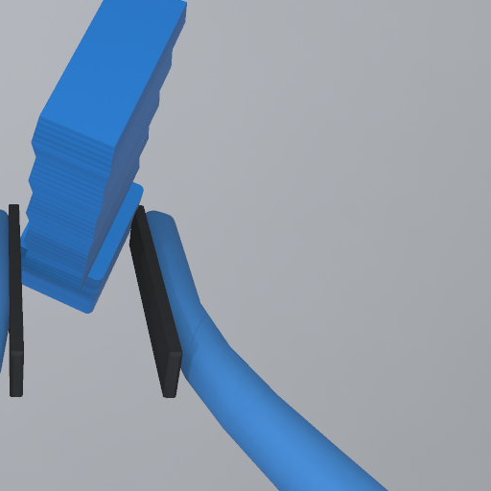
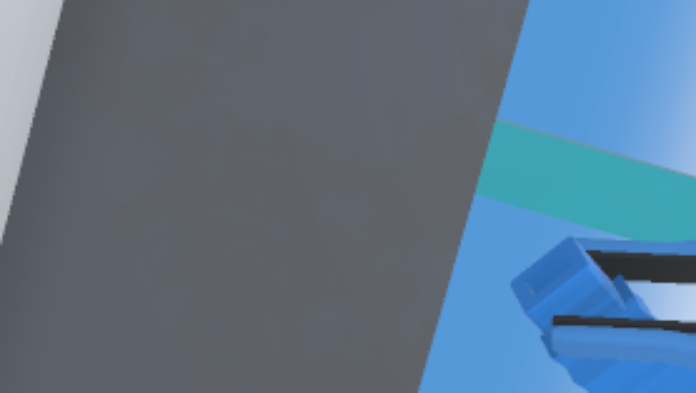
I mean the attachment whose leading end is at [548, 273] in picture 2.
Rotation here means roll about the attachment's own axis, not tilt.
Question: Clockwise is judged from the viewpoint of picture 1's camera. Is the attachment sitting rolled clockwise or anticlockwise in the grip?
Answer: clockwise
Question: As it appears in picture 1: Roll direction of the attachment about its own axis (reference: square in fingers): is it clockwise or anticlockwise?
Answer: clockwise
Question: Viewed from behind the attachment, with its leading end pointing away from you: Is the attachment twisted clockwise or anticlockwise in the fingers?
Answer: clockwise
